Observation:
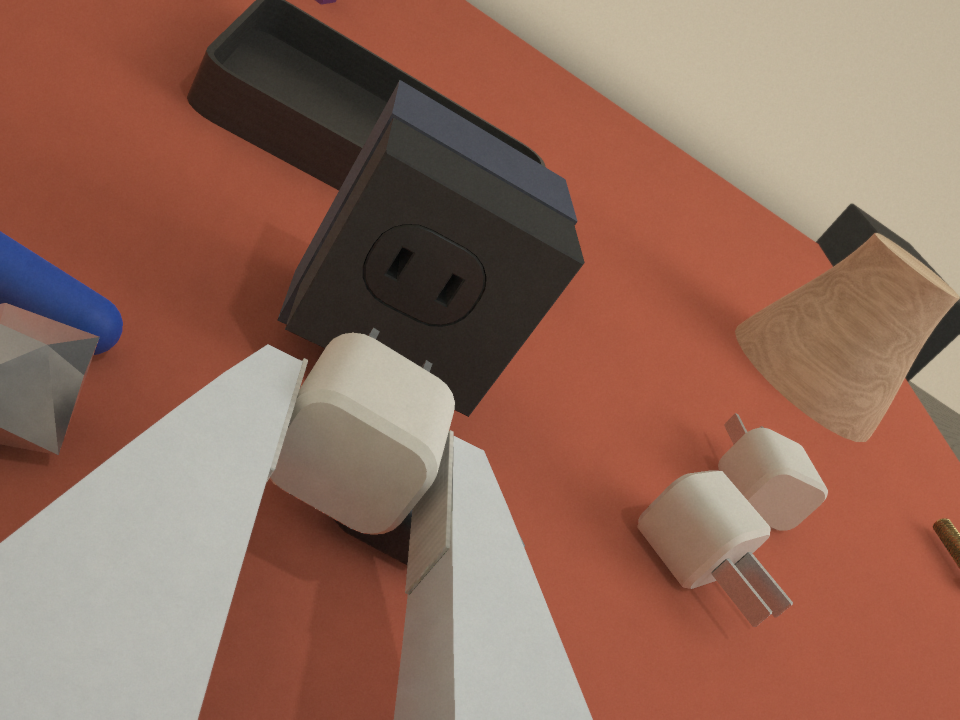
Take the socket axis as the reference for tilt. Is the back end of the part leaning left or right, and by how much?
Left, 8°

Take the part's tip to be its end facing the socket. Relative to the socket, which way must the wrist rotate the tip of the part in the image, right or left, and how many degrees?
Left, 8 degrees

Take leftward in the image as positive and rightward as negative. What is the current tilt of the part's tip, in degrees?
-8°

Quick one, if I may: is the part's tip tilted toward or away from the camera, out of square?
Away

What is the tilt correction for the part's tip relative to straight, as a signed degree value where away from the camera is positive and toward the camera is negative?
-3°

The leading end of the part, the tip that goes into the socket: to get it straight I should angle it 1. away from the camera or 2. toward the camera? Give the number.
2

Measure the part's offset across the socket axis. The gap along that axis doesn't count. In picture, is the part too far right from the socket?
No

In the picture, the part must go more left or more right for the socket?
More right

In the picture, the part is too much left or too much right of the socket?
Too much left

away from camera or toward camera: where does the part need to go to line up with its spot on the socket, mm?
toward camera, 9 mm
